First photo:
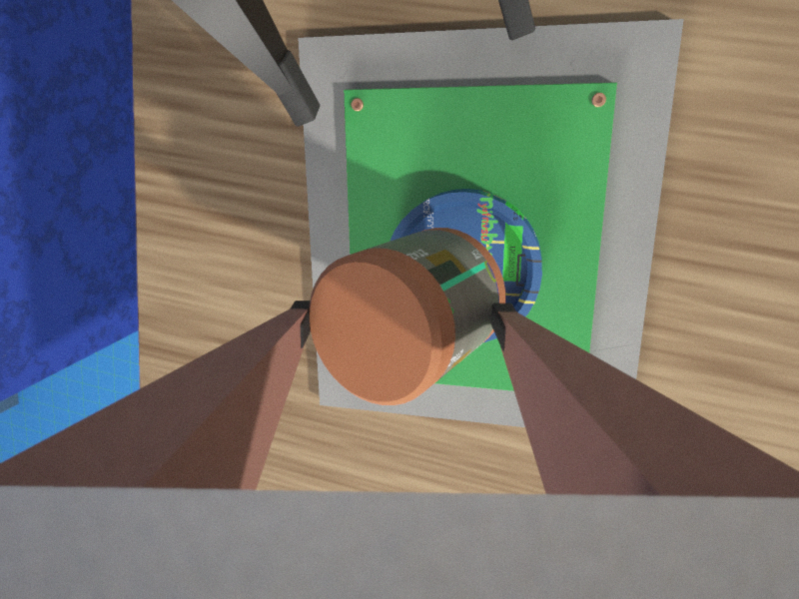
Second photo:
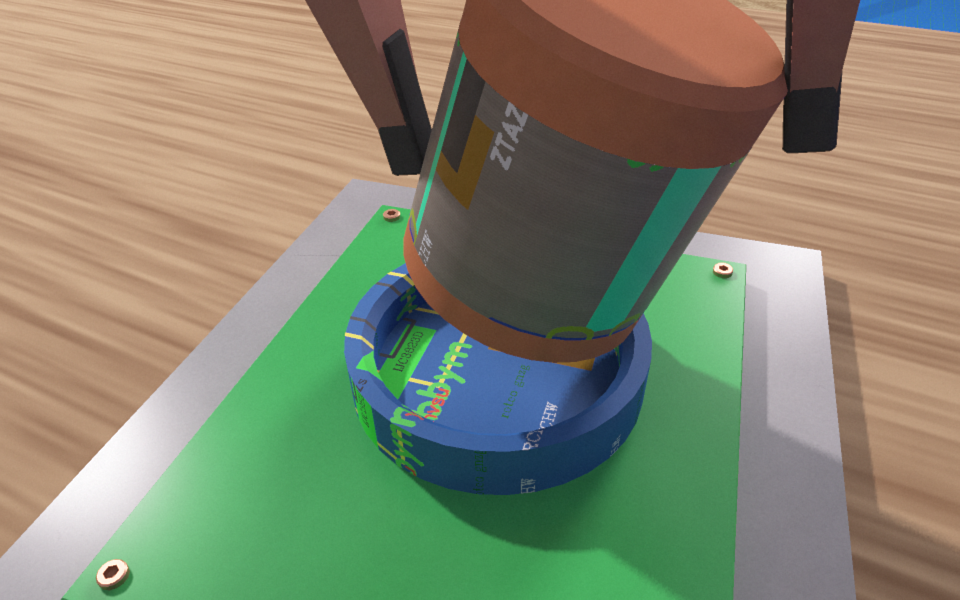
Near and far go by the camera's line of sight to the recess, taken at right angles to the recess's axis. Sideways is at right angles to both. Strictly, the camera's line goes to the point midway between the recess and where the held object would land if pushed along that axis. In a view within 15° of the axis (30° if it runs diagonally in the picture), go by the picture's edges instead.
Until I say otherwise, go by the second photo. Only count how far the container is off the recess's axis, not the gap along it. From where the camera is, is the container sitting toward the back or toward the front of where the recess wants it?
back

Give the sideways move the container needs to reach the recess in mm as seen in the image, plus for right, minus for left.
-4.4 mm

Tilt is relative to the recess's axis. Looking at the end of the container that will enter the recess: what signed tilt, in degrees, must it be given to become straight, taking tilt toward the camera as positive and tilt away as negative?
5°

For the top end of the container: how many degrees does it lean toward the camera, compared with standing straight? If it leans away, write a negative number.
+5°

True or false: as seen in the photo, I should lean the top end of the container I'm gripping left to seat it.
True

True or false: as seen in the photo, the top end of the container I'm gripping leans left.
False
